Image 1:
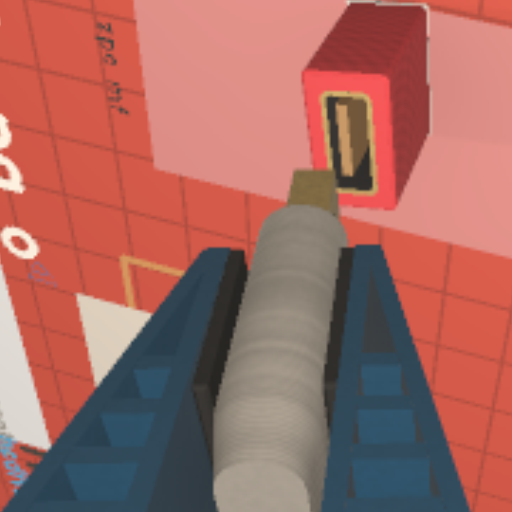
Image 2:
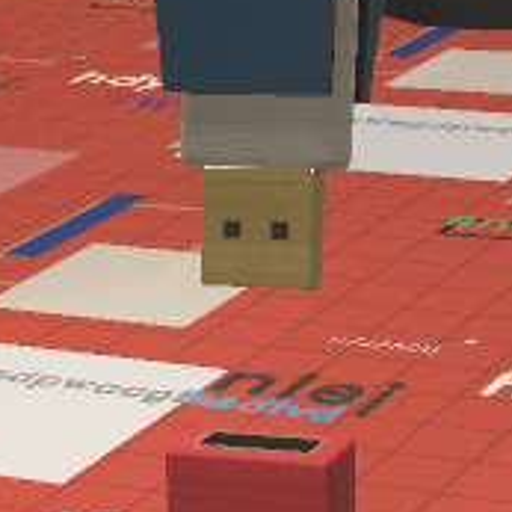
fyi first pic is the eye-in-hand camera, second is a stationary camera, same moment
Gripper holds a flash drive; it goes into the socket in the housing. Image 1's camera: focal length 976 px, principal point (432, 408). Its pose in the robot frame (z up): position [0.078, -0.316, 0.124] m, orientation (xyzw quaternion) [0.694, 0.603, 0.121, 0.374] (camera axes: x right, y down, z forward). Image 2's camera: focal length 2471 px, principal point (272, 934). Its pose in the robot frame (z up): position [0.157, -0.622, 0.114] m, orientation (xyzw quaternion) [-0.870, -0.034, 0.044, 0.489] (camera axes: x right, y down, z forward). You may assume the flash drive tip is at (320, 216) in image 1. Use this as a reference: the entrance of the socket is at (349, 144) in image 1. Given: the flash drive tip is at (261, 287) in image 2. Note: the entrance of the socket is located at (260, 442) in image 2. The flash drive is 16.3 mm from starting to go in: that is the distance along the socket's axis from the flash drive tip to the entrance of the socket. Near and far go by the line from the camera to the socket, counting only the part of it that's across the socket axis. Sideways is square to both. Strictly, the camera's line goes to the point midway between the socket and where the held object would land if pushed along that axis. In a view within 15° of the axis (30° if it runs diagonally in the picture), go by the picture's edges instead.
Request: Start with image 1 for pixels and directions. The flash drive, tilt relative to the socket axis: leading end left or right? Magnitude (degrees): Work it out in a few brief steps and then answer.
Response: Leading end at (320, 216)
30 mm back along its center line: (289, 396)
If it were straight, that would be at (224, 396)
The difference has a component of 57.2 px right
At about 11.35 px/mm, that's 57.2 / 11.35 = 5.0 mm
Its back end leans asin(5.0 / 30) = 10° that way, so its leading end points left
Answer: 10° left

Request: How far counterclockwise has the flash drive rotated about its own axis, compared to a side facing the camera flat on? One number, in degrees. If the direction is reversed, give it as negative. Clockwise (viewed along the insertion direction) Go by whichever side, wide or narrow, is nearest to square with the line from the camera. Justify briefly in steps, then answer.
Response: Across its leading end, its midline runs from (300, 216) to (340, 216)
Square to the camera, that would run from (300, 212) to (340, 220)
So it's rolled about 14° counterclockwise
Answer: 14

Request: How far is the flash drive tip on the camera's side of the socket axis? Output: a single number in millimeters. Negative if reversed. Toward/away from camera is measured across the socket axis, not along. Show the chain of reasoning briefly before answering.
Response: Image 1: leading end at (320, 216), socket at (349, 144)
Image 2: leading end at (261, 287), socket at (260, 442)
Let g be the gap along the axis, d the offset away from image 1's camera, and s the offset to the right in image 1
s ≈ 0.9 mm
In image 1 it looks 8.4 mm out along the axis: 0.54 g + 0.84 d - 0.01 s = 8.4
In image 2 it looks 15.9 mm out along the axis: 0.96 g - 0.2 d + 0.17 s = 15.9
Solving: g = 16.3 mm, d = -0.5 mm
Answer: 0.5

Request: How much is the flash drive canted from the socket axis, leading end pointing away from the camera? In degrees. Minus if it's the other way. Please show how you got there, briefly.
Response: Leading end at (320, 216)
30 mm back along its center line: (289, 396)
If it were straight, that would be at (224, 396)
The difference has a component of 25.4 px closer to the camera
At about 7.52 px/mm, that's 25.4 / 7.52 = 3.4 mm
Its back end leans asin(3.4 / 30) = 7° that way, so its leading end points farther from the camera
Answer: 7
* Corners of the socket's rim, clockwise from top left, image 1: (325, 95), (366, 98), (373, 191), (335, 187)
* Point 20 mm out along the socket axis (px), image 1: (301, 233)
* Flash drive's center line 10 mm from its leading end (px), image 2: (264, 187)
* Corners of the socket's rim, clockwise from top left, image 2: (197, 444), (214, 432), (323, 440), (308, 453)
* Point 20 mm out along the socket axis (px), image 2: (257, 252)
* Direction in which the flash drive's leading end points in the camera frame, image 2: [-0.04, 0.96, 0.27]
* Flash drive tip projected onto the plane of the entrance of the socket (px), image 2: (264, 439)
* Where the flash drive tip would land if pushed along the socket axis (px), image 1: (358, 145)
